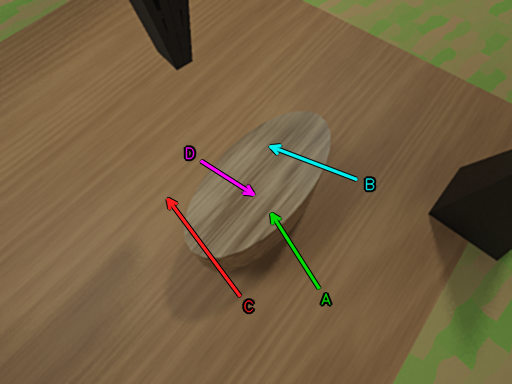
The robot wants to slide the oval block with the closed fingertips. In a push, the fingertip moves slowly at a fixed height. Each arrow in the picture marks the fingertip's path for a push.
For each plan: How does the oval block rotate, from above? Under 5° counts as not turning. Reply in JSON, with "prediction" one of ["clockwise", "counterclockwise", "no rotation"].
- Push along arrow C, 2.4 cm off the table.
{"prediction": "clockwise"}
